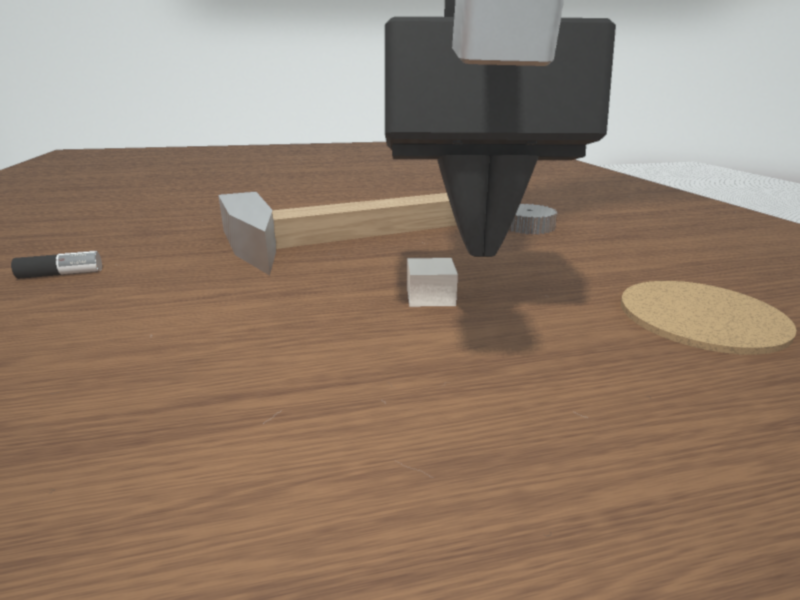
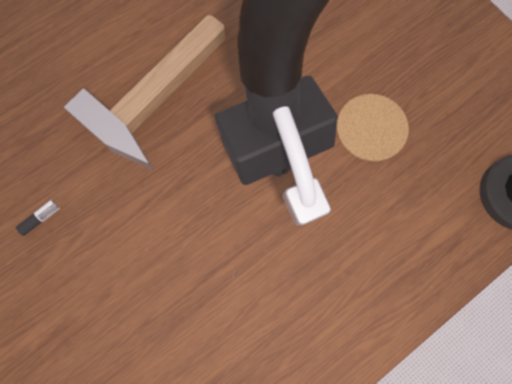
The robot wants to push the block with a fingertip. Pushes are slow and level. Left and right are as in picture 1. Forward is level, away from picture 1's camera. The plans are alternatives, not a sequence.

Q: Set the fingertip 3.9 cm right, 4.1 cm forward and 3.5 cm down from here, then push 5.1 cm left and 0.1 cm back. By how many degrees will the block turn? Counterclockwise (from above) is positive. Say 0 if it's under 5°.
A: 0

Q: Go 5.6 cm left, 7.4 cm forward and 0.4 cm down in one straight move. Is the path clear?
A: Yes

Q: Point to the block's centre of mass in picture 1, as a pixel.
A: (431, 281)

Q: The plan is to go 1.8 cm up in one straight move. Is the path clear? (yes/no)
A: yes

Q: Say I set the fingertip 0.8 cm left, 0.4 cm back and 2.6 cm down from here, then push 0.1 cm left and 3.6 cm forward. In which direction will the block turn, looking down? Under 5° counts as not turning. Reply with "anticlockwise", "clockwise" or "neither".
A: anticlockwise

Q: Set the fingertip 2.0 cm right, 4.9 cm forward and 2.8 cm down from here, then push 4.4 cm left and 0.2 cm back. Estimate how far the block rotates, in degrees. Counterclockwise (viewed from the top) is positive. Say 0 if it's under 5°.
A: 38

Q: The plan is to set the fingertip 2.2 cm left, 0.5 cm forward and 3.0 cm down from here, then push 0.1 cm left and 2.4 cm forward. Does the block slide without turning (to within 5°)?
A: Yes

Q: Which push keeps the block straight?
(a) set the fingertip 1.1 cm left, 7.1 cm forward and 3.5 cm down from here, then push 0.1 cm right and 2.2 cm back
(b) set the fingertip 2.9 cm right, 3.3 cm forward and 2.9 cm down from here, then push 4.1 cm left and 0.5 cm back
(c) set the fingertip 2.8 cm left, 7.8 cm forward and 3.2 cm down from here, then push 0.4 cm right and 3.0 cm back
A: (c)

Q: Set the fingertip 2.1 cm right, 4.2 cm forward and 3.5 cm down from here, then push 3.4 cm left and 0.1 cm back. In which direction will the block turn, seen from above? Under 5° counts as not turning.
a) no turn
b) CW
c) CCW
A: a

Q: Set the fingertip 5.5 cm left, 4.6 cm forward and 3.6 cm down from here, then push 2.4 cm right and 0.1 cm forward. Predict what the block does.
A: It slides, and turns clockwise by about 30° (seen from above).

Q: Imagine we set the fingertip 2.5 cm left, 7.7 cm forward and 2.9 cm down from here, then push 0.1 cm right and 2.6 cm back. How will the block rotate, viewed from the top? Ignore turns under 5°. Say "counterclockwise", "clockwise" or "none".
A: none

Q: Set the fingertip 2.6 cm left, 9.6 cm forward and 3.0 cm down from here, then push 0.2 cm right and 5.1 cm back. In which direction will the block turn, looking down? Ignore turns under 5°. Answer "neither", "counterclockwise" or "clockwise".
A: neither
